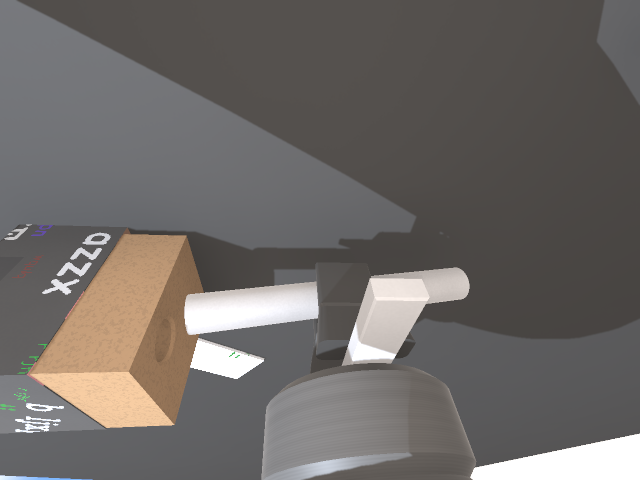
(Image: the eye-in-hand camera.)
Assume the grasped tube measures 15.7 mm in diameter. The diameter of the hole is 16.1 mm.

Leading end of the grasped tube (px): [189, 314]
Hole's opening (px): [166, 340]
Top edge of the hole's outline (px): [168, 319]
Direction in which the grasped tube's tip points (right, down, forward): [-0.97, 0.07, -0.23]
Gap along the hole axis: 9.2 mm
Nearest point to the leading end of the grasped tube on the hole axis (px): [190, 339]
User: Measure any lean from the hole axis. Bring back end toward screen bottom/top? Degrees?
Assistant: Toward screen bottom, 7°
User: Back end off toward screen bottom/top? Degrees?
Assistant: Toward screen top, 7°
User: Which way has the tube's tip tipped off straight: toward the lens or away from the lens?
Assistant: Toward the lens, by 6°.
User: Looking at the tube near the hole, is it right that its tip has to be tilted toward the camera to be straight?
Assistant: No
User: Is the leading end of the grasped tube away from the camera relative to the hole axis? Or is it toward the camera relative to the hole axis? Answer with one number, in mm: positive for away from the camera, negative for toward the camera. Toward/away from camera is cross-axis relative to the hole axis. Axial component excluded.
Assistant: -4.3
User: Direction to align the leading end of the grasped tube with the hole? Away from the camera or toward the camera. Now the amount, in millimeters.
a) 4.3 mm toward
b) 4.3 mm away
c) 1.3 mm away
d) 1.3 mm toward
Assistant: b
